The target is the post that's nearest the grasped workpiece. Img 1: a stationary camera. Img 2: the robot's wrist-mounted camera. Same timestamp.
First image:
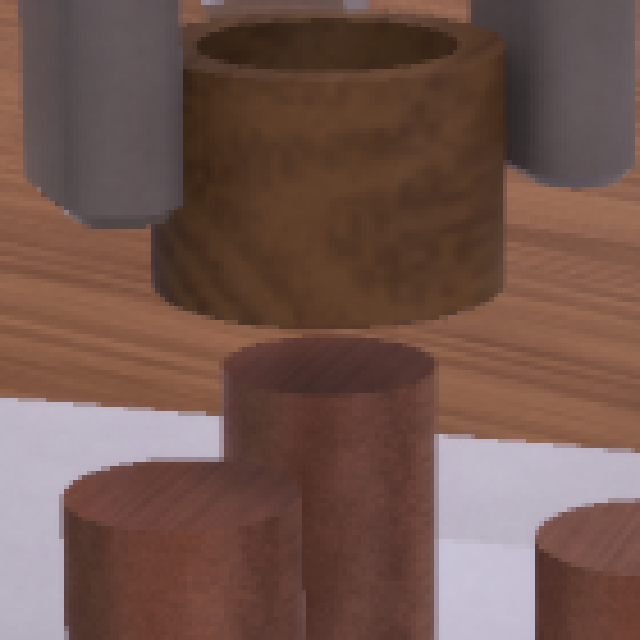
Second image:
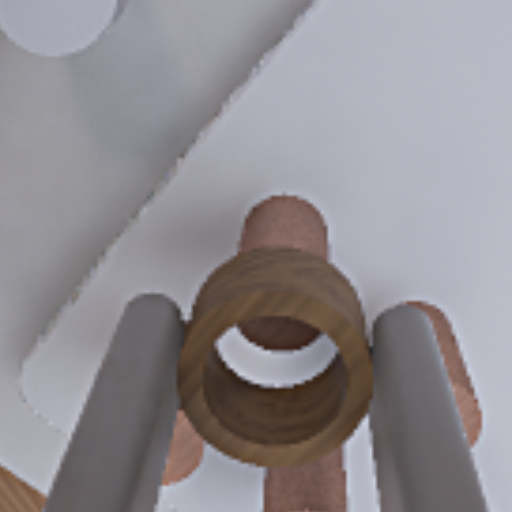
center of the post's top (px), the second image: (281, 305)
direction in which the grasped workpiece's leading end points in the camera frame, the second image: [0.01, -0.46, 0.89]
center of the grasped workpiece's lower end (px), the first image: (328, 283)
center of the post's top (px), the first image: (329, 364)
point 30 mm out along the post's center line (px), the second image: (278, 381)
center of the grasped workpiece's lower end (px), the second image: (277, 328)
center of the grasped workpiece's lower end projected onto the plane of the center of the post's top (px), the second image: (278, 312)
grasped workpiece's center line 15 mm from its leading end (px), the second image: (275, 367)
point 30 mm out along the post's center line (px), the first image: (326, 16)
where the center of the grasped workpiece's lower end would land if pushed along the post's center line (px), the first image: (329, 369)
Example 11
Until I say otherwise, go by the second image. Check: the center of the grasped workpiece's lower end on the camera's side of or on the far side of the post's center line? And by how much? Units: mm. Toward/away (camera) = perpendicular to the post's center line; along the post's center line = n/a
1 mm to the far side
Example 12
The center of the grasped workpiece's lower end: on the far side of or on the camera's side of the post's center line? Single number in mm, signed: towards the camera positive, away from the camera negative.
-1
